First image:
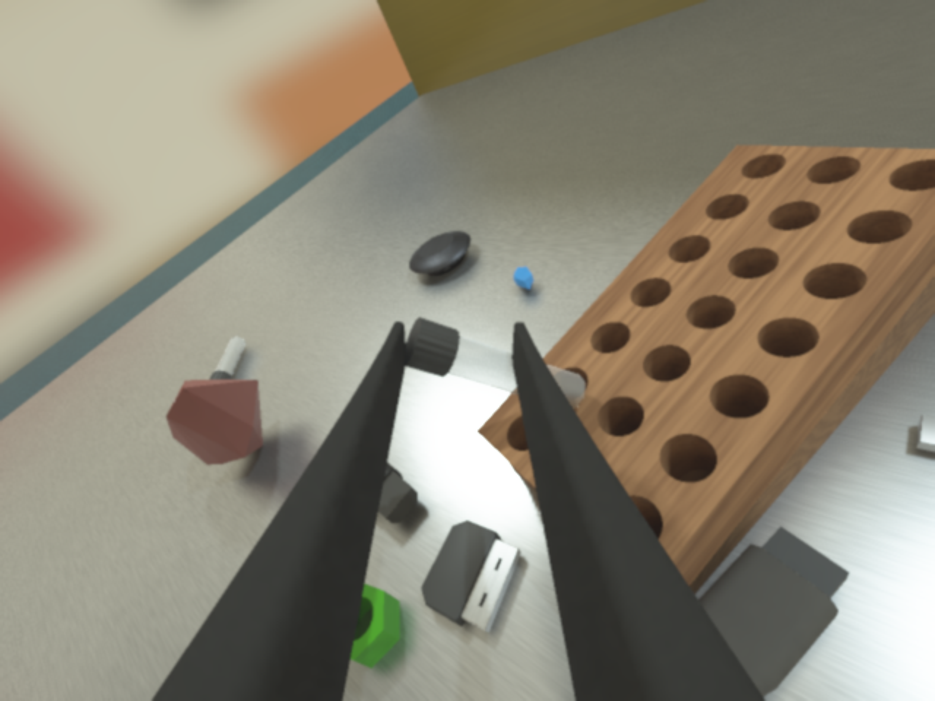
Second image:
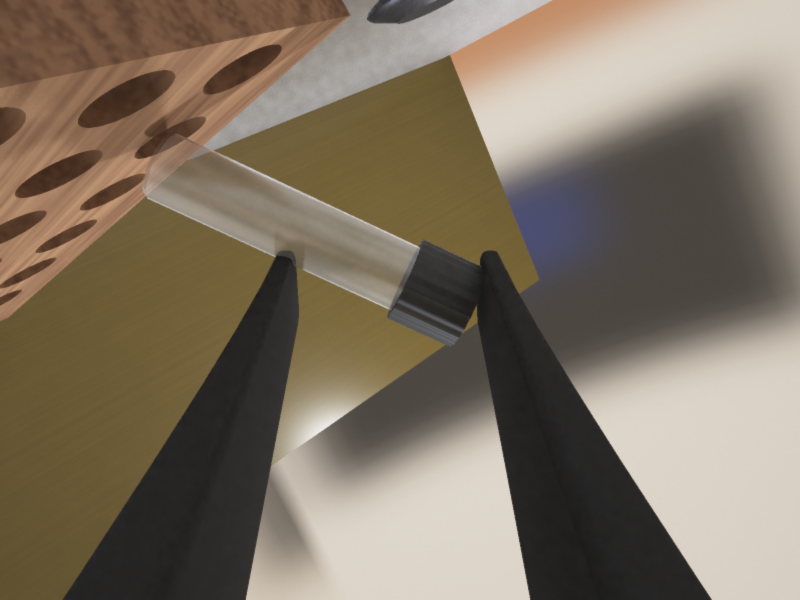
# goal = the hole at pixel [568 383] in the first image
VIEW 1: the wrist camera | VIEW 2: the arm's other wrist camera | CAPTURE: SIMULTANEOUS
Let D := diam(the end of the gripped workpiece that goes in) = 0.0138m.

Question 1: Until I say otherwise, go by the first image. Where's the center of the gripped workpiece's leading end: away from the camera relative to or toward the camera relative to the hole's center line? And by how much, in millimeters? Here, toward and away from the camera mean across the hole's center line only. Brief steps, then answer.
The first image: leading end at (575, 392), hole at (568, 383)
The second image: leading end at (158, 164), hole at (170, 137)
Let g be the gap along the axis, d the offset away from the first image's camera, and s the offset to the right in the first image
s ≈ 0.2 mm
In the first image it looks -4.2 mm out along the axis: 0.62 g + 0.78 d = -4.2
In the second image it looks 3.2 mm out along the axis: 0.98 g + 0.19 d + 0.1 s = 3.2
Solving: g = 5.1 mm, d = -9.4 mm
Answer: 9.4 mm toward
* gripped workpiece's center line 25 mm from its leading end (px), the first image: (518, 375)
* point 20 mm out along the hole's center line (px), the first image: (549, 355)
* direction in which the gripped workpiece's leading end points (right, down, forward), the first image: [0.90, 0.29, 0.33]
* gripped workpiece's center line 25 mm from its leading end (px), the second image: (277, 219)
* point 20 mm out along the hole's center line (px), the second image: (223, 222)
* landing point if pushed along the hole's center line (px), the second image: (144, 141)
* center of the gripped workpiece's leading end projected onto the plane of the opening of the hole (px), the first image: (579, 399)
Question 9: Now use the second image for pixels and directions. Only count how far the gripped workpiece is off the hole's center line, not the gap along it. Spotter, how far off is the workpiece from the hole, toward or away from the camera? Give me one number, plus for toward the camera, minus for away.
+8.0 mm
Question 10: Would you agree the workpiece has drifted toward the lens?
Yes
